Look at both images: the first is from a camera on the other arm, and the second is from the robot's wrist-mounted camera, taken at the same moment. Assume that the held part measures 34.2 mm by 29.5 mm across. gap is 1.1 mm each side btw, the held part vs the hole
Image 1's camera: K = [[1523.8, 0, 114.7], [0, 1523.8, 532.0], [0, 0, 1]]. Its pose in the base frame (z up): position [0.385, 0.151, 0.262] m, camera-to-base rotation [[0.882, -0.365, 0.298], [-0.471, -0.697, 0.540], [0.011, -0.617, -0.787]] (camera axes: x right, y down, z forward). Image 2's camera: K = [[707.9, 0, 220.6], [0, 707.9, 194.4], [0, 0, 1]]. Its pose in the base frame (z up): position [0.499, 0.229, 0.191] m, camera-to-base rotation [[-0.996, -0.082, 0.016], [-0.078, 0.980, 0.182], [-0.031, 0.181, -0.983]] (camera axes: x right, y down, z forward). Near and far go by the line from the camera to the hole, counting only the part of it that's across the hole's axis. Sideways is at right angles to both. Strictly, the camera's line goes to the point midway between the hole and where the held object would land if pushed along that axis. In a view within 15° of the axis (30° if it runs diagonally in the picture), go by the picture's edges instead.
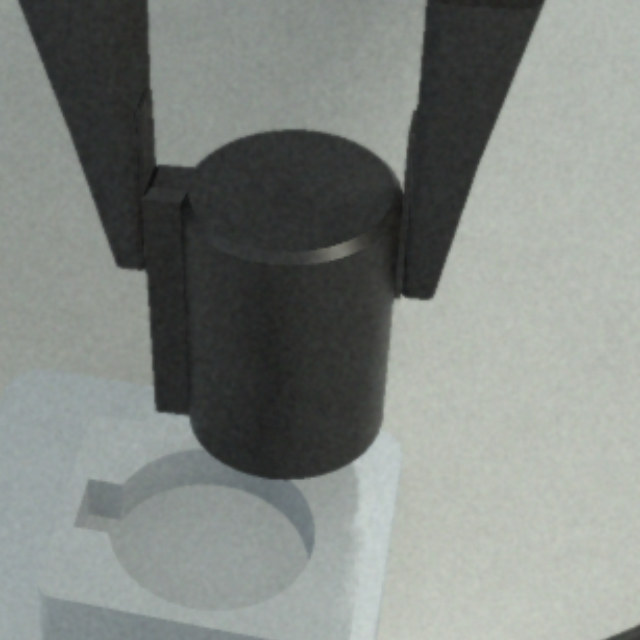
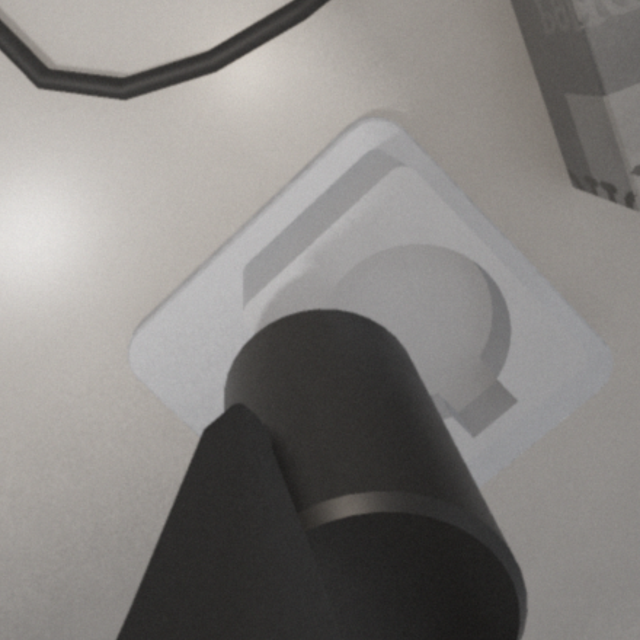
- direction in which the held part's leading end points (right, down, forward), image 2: [0.00, -0.27, 0.96]
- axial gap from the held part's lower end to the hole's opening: 10.6 mm
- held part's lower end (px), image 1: x=285, y=415
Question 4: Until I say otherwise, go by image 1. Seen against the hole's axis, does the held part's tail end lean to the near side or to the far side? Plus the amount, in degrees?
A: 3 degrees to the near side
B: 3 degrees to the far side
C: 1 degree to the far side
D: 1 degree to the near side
B
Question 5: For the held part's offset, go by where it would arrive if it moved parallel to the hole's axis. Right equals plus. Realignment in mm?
-9.1 mm
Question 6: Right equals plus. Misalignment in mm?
9.1 mm
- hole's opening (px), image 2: x=414, y=336
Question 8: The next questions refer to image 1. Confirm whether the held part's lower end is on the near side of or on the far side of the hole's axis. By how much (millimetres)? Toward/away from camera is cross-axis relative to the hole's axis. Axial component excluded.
far side, 14.8 mm
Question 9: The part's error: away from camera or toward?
Away from the camera.
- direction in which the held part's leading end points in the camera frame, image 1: [0.07, 0.66, 0.74]
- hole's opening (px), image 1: x=211, y=526
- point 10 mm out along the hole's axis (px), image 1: x=215, y=484
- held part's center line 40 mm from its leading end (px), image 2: x=374, y=614
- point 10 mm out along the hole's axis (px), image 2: x=430, y=361
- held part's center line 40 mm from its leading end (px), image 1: x=290, y=198
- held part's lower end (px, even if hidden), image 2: x=320, y=393
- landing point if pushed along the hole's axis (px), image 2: x=313, y=364
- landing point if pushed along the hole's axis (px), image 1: x=278, y=460
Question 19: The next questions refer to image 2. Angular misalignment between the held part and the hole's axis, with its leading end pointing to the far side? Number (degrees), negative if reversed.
-6
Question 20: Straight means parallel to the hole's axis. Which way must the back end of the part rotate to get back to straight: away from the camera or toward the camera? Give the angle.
Toward the camera, 6°
